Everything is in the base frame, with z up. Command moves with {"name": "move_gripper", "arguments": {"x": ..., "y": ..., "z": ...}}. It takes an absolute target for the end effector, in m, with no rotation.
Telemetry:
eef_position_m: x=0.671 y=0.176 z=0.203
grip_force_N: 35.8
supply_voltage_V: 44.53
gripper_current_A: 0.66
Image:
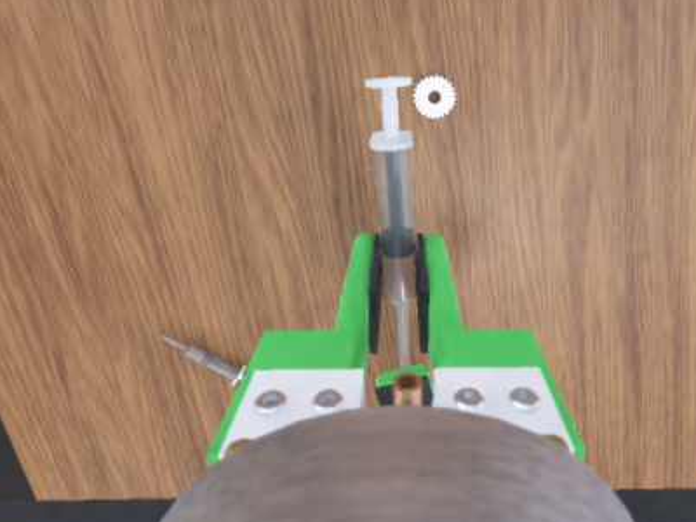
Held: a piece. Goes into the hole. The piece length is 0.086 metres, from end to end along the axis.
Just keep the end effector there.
{"name": "move_gripper", "arguments": {"x": 0.671, "y": 0.176, "z": 0.203}}

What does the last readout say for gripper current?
0.66 A
